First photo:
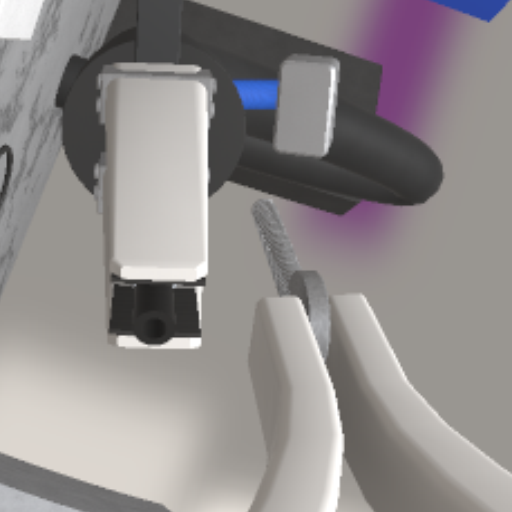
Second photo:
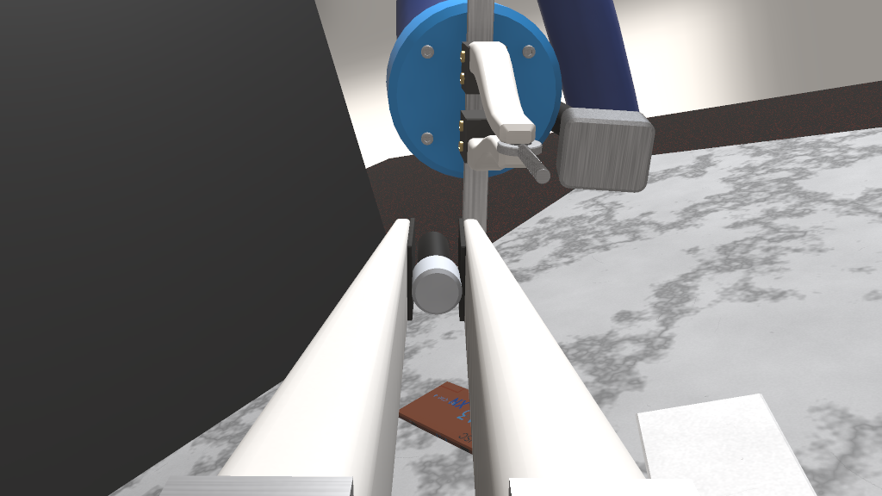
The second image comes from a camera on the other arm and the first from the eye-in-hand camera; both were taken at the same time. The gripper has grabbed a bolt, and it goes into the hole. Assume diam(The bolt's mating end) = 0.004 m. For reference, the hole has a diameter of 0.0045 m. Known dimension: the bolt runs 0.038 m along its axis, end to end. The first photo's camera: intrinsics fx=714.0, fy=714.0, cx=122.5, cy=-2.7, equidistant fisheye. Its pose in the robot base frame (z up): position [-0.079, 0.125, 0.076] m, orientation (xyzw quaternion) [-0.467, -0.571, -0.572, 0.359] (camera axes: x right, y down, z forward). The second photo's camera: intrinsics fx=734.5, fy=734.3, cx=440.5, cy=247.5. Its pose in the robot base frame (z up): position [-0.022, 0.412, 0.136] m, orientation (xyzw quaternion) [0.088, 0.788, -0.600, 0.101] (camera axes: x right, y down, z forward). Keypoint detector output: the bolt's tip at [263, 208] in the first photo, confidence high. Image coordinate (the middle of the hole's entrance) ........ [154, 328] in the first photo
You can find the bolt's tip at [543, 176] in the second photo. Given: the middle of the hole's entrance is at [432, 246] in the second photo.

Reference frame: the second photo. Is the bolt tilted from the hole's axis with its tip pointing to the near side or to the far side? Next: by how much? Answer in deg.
2 deg to the far side
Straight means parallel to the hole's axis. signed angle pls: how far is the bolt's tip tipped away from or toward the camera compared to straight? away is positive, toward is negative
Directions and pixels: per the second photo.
+2°
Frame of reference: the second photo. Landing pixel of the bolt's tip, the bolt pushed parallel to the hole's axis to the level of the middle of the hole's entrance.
[548, 184]
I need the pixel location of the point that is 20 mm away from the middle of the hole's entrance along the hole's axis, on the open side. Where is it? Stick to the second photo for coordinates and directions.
[430, 220]
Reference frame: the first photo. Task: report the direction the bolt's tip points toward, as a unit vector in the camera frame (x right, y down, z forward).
[0.02, -0.17, 0.99]
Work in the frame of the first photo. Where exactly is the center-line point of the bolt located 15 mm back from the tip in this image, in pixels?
[281, 256]
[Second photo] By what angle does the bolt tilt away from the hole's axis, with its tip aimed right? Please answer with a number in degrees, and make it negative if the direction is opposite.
2
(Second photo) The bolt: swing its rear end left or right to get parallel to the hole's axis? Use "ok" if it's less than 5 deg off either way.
ok
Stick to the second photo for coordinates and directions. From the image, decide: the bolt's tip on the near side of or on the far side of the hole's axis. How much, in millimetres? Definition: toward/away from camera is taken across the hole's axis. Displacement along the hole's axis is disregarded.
5.3 mm to the near side
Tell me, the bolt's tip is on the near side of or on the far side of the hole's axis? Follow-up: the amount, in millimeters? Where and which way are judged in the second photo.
5.3 mm to the near side
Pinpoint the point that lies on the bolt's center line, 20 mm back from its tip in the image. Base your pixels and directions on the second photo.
[527, 156]
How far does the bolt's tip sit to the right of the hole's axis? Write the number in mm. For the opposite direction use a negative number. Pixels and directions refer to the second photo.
31.5
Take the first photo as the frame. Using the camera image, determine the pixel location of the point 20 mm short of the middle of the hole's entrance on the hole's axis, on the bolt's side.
[154, 396]
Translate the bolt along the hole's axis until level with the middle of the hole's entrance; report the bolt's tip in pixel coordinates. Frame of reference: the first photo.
[256, 190]
